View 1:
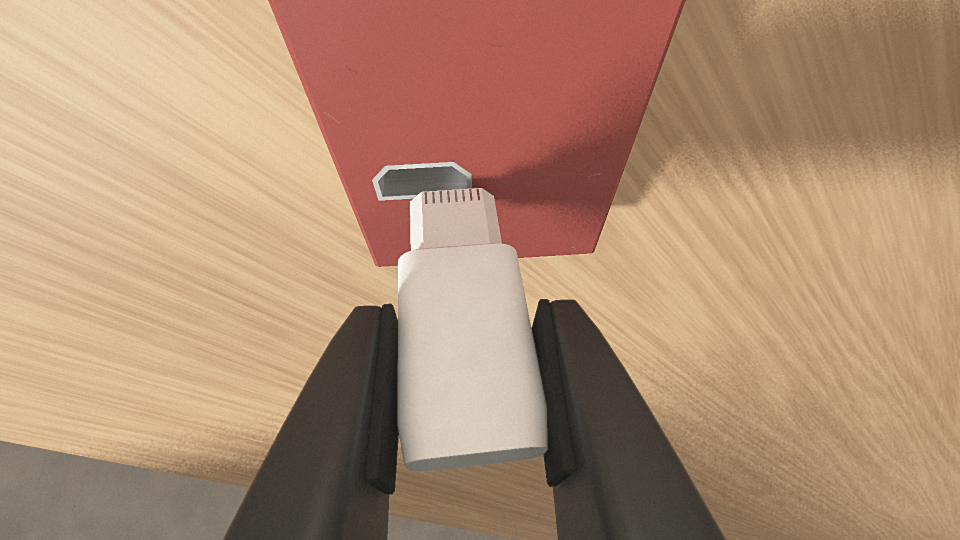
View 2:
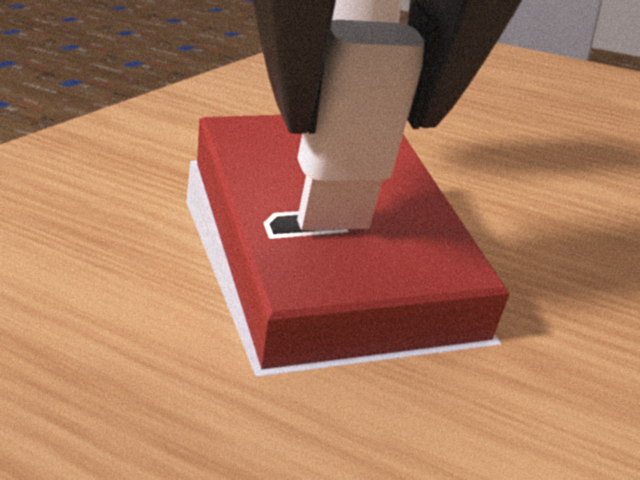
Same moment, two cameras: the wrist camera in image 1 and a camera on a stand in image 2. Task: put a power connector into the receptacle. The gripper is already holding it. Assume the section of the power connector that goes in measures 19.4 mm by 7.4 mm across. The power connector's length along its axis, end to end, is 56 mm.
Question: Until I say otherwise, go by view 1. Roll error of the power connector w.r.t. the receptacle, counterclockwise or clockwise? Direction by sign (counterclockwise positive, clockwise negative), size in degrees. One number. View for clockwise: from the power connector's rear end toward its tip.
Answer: -2
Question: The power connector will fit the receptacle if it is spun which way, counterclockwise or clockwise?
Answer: counterclockwise
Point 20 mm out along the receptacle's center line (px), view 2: (314, 162)
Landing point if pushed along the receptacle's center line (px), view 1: (451, 191)
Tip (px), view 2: (332, 221)
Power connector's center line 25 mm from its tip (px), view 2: (350, 144)
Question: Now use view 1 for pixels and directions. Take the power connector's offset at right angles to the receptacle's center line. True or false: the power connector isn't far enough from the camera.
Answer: False
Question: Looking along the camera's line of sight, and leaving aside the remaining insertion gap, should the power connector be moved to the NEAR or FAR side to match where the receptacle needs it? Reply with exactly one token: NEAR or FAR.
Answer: NEAR
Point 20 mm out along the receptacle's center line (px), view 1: (421, 251)
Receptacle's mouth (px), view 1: (422, 181)
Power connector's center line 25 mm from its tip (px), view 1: (461, 292)
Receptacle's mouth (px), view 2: (304, 223)
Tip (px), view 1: (452, 200)
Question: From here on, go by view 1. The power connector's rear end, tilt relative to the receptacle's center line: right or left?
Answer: Right
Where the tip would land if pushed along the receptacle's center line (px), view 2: (330, 229)
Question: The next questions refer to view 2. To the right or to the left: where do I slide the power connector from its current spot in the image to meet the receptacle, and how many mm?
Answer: To the left, 7 mm
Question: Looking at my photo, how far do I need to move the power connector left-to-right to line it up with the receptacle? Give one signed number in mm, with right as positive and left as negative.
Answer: -7 mm
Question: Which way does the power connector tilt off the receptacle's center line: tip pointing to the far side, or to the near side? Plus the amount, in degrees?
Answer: 0°
